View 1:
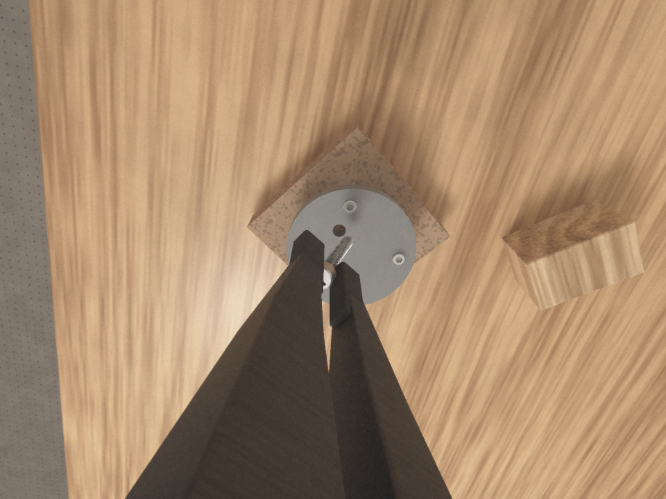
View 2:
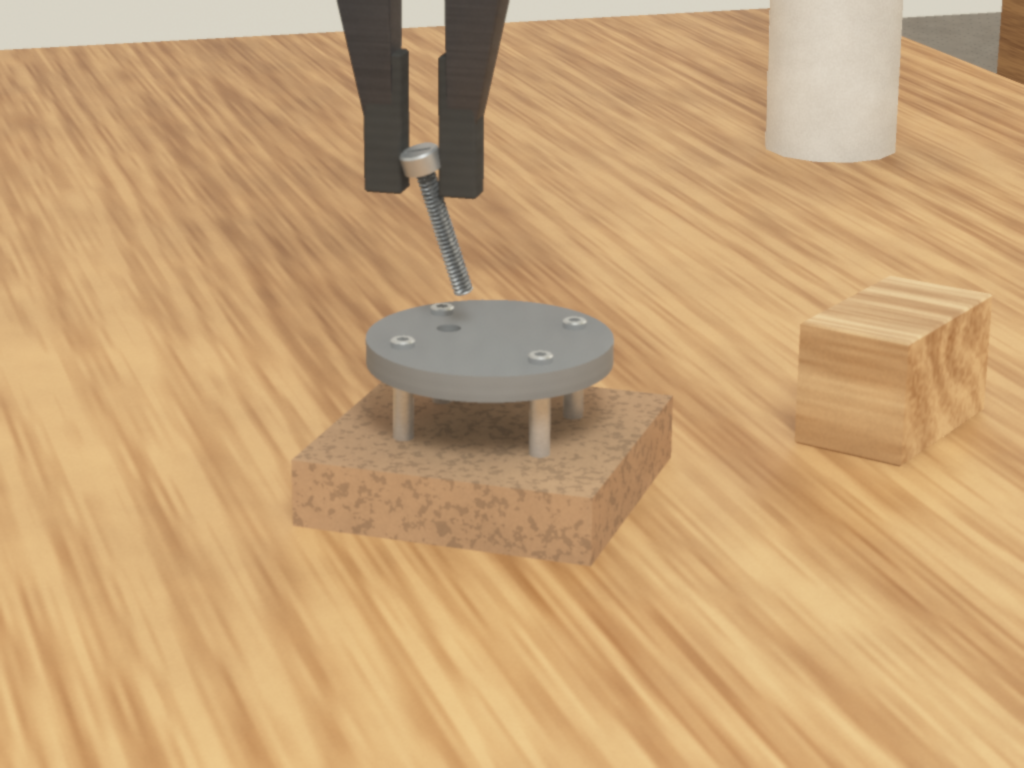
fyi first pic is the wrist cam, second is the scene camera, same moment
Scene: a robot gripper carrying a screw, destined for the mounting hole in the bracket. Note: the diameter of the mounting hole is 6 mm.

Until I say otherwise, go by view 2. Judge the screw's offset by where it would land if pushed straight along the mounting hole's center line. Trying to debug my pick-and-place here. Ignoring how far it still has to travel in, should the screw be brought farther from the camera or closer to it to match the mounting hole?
Closer

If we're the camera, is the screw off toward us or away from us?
away from us

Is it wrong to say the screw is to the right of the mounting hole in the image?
No

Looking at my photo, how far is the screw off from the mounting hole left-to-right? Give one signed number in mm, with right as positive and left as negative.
+4 mm

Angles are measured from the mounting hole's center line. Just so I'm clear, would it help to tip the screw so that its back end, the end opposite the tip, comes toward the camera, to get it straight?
No

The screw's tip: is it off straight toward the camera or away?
Away, by 6.6°.

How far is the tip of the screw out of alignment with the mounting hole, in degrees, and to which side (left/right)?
16.6 degrees, right

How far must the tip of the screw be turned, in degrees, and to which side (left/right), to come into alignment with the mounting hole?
16.6 degrees, left
